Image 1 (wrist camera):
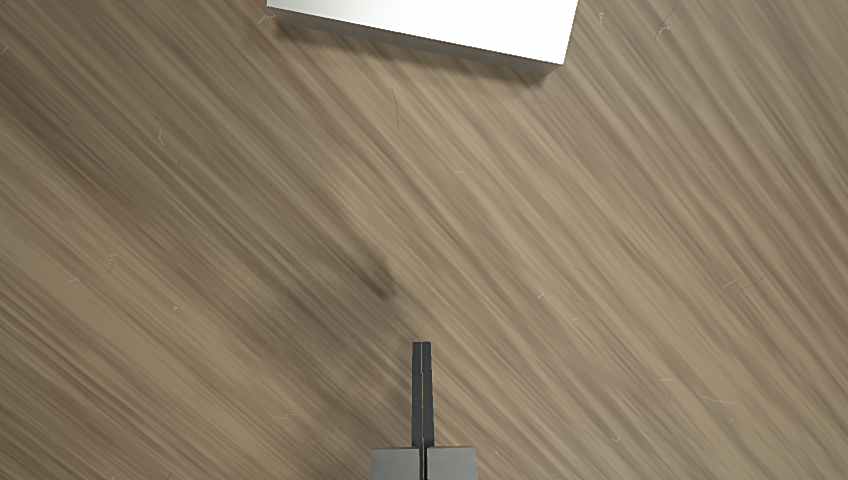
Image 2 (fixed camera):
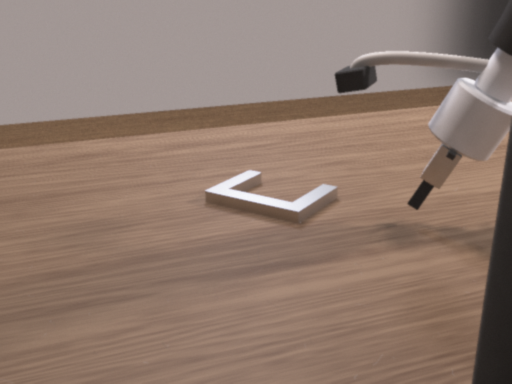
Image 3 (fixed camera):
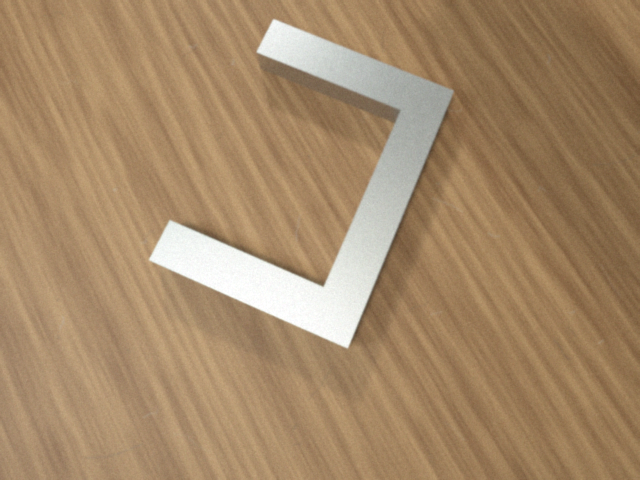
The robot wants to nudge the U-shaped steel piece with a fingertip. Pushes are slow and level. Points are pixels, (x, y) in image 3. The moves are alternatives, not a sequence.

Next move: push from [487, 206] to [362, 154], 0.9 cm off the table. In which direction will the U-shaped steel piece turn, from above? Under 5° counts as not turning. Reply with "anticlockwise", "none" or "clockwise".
anticlockwise

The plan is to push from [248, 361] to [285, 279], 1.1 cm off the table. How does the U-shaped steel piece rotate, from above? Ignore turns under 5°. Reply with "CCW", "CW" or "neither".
neither

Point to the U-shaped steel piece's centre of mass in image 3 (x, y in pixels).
[331, 187]

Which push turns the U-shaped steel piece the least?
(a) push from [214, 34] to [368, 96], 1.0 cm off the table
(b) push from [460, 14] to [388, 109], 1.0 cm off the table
(b)

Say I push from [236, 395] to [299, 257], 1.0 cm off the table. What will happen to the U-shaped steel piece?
It slides along with almost no turn.

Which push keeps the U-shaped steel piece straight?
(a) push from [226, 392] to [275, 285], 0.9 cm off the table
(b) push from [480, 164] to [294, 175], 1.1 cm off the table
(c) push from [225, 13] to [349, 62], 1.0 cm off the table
(a)

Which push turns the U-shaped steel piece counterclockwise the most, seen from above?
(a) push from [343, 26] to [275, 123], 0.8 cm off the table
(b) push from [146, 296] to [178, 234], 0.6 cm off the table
(a)
